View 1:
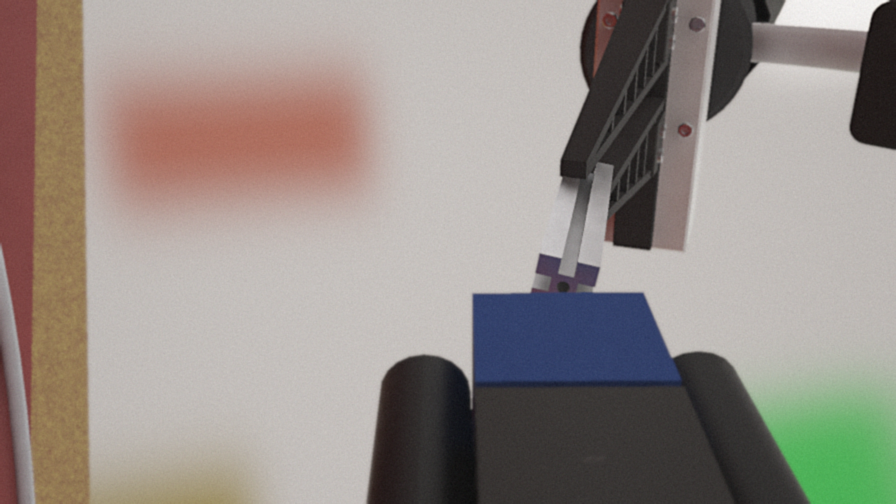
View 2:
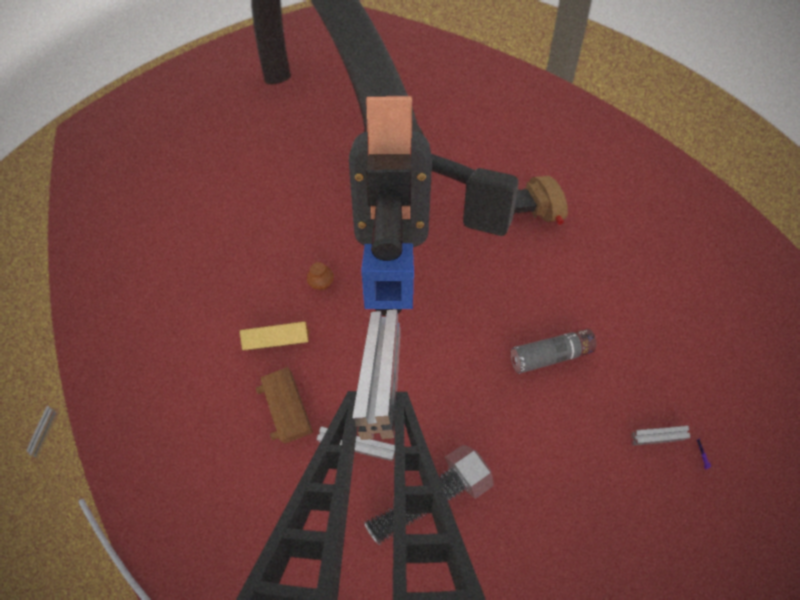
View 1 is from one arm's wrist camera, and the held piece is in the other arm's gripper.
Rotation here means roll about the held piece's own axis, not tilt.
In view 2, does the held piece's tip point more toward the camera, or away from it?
Away
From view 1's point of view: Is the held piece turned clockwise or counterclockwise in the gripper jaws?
Clockwise
